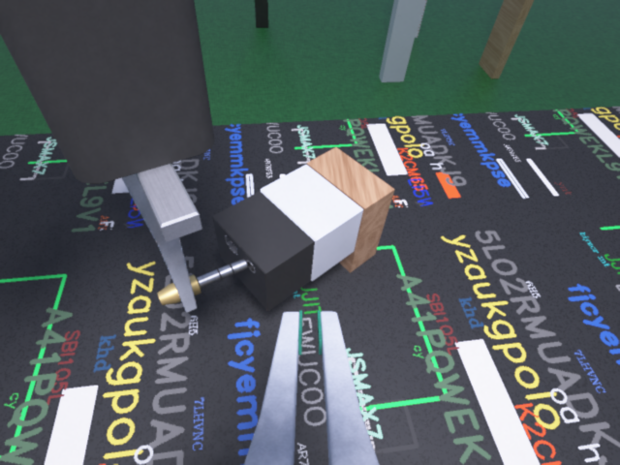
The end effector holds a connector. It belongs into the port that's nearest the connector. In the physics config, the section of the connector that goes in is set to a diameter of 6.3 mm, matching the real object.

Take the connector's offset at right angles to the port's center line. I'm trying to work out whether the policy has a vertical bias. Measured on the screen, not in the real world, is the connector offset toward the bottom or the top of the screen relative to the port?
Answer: Top

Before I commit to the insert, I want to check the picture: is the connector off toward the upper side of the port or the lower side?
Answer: It's off toward the upper side in the picture.

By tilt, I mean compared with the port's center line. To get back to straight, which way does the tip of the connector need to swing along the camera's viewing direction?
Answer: Away from the camera

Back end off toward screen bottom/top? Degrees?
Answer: Toward screen top, 10°

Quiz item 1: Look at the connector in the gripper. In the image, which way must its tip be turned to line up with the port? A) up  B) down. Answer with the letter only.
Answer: A
